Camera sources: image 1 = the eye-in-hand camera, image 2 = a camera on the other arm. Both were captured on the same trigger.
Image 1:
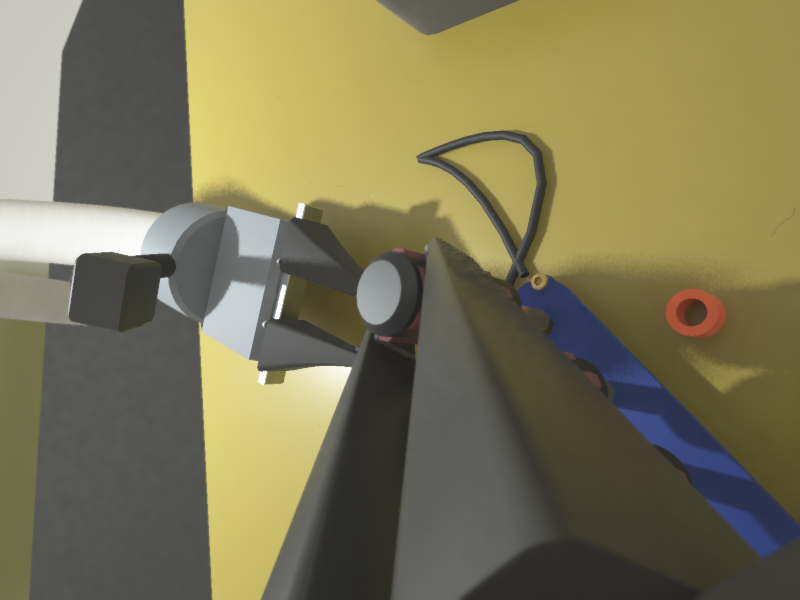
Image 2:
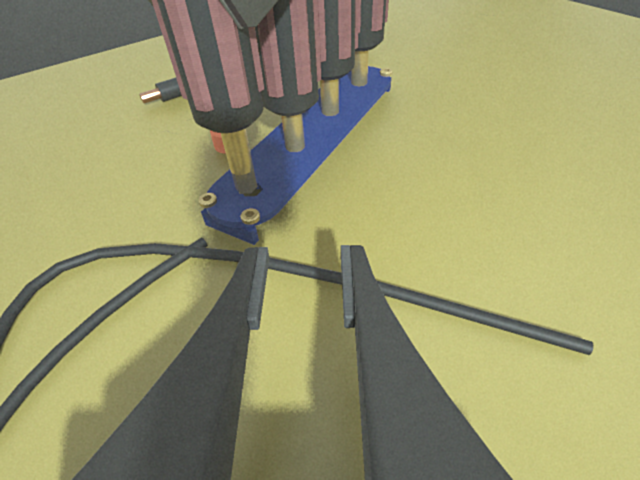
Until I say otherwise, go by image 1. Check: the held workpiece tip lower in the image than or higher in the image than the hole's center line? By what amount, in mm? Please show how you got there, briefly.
Tip at [541, 320], hole at [543, 325]
Gap along the axis ≈ 1.4 mm
Pushed straight in, it lands at [542, 321]
Its miss has a component of 4.5 px toward the top of the picture
Scale that way ≈ 2.58 px/mm
Offset = 4.5 / 2.58 = 1.7 mm
=> 1.7 mm higher

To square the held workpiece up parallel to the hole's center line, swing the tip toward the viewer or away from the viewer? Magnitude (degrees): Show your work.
If it were straight, the held workpiece would be seen about 30° from end-on
It's seen about 30° from end-on
Its rear end leans 30 - 30 = 0°
=> 0 degrees
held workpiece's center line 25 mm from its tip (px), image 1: [505, 314]
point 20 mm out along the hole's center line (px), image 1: [515, 321]
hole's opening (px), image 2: [251, 189]
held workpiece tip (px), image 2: [246, 188]
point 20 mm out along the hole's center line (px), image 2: [242, 146]
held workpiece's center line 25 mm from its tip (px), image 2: [233, 132]
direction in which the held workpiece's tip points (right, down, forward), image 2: [0.05, 0.68, 0.73]
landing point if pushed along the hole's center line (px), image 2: [247, 191]

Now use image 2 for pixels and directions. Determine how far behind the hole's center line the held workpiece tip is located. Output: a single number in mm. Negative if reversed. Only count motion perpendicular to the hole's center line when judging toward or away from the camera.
-0.3

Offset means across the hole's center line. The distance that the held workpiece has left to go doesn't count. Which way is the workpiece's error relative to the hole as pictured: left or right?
Left
